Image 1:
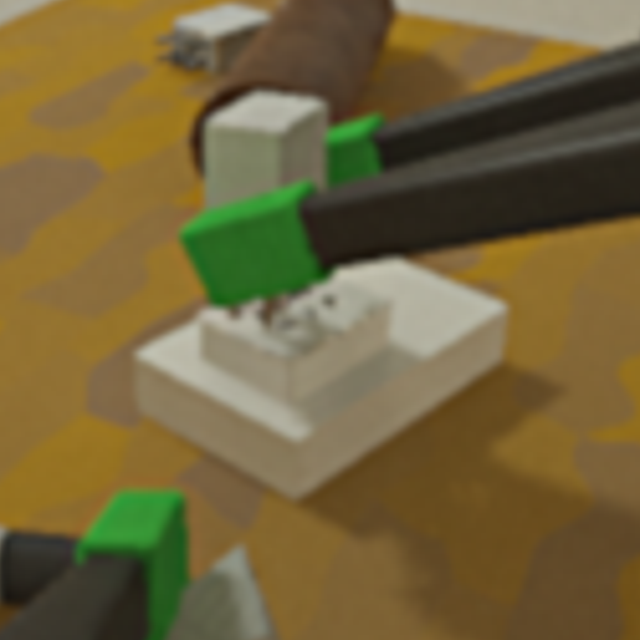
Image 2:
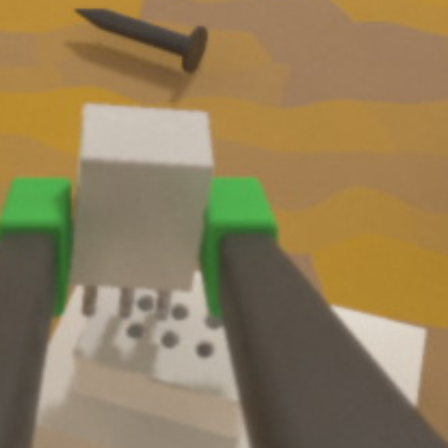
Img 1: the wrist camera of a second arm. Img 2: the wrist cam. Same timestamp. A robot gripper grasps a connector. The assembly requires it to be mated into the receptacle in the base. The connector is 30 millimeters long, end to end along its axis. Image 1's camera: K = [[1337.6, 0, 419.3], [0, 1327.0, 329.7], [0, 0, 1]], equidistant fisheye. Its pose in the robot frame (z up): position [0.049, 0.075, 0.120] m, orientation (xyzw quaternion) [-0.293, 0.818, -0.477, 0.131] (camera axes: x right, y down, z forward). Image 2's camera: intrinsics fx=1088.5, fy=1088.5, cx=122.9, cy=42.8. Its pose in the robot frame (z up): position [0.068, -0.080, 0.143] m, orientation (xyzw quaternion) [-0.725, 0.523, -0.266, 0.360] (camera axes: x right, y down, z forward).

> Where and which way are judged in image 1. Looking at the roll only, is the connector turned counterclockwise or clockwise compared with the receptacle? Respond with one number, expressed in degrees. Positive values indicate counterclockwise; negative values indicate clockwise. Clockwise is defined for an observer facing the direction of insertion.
18
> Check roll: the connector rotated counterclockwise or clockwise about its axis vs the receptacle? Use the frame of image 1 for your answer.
Counterclockwise
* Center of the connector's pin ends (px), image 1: [265, 307]
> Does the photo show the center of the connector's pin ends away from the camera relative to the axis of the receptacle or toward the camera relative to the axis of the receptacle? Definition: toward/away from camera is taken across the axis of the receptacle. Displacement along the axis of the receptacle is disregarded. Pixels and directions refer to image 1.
Toward
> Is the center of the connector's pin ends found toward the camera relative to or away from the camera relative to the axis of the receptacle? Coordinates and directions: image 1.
Toward
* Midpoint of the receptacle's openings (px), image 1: [296, 307]
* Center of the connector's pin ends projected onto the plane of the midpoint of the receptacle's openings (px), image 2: [124, 314]
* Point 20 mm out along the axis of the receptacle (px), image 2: [179, 226]
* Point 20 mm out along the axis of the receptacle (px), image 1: [299, 188]
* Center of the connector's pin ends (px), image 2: [124, 299]
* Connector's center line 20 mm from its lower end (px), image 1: [266, 179]
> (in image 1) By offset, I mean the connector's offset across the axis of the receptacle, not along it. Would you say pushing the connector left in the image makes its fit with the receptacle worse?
Yes
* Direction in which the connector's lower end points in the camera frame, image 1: [-0.05, 0.90, 0.43]
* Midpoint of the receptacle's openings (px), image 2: [174, 325]
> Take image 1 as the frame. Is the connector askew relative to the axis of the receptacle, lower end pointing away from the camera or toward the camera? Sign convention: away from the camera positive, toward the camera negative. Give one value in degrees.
-5
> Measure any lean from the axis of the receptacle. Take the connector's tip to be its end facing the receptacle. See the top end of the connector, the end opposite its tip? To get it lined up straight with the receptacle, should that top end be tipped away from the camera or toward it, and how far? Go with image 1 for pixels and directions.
Toward the camera, 5 degrees.
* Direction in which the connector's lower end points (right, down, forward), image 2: [-0.09, 0.82, 0.56]
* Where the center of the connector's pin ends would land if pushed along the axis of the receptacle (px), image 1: [265, 325]
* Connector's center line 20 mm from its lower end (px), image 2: [138, 194]
